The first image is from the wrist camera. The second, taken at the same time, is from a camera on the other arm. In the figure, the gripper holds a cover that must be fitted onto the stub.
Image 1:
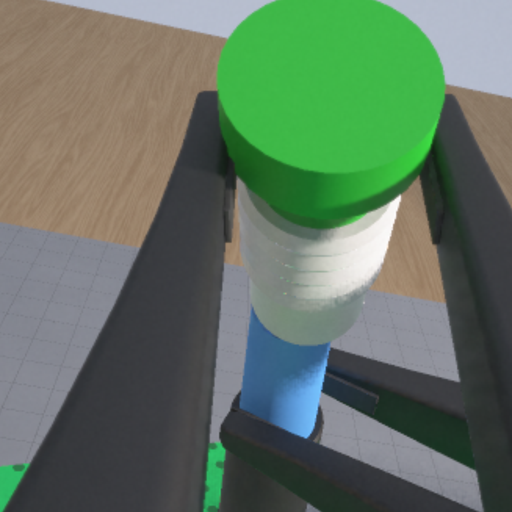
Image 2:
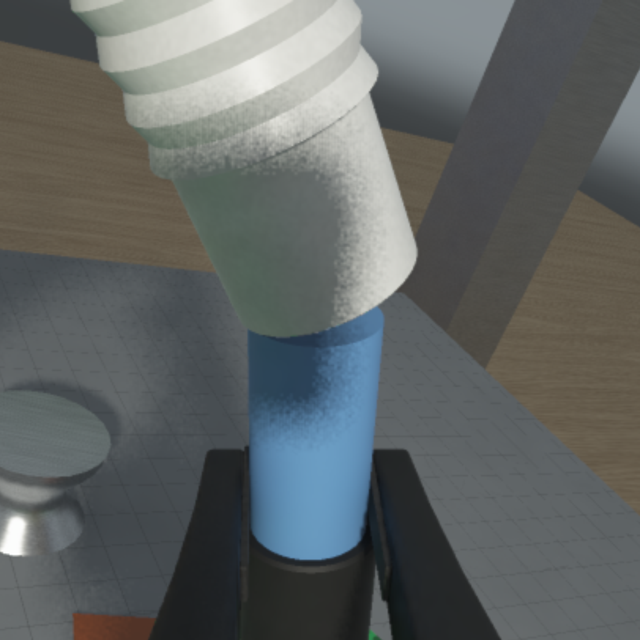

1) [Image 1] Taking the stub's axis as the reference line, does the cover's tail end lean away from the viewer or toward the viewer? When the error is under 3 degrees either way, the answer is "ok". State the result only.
Toward
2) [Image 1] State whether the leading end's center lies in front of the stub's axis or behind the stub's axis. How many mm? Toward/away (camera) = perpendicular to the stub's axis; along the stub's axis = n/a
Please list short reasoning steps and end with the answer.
Image 1: leading end at (307, 289), stub at (293, 309)
Image 2: leading end at (325, 279), stub at (315, 315)
Let g be the gap along the axis, d the offset away from image 1's camera, and s the offset to the right in image 1
s ≈ 2.1 mm
In image 1 it looks 4.2 mm out along the axis: 0.7 g + 0.72 d - 0.01 s = 4.2
In image 2 it looks 1.0 mm across the axis (right is positive): 0.93 d + 0.36 s = 1.0
Solving: g = 5.8 mm, d = 0.3 mm
Final answer: Behind, 0.3 mm
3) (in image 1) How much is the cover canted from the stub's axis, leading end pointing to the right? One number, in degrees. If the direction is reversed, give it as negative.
1
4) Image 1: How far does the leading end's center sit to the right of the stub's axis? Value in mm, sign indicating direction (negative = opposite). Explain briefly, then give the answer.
Leading end at (307, 289), stub at (293, 309)
Gap along the axis ≈ 5.8 mm
Pushed straight on, it lands at (303, 309)
Its miss has a component of 10.2 px to the right
Scale that way ≈ 4.83 px/mm
Offset = 10.2 / 4.83 = 2.1 mm
Final answer: 2.1
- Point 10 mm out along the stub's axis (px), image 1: (299, 273)
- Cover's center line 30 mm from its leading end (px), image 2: (228, 35)
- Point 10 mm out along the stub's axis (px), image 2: (318, 241)
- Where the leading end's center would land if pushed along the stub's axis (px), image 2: (323, 322)
